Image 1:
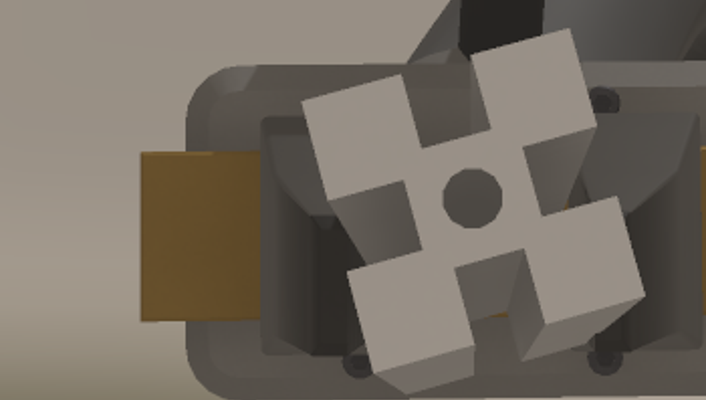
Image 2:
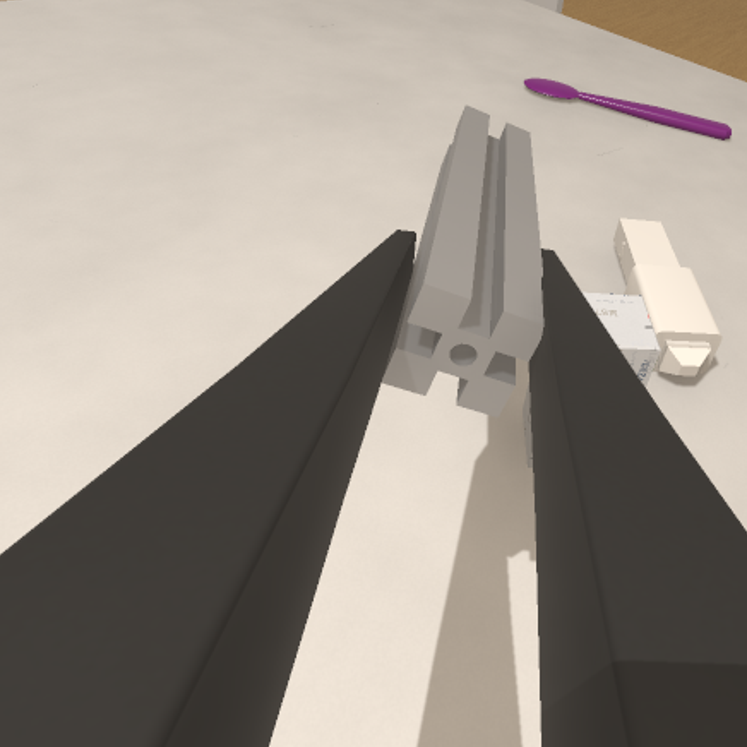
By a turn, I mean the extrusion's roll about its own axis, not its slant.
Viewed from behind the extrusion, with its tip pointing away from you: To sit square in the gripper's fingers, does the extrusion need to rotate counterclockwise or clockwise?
Counterclockwise
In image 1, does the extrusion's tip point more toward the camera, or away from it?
Toward
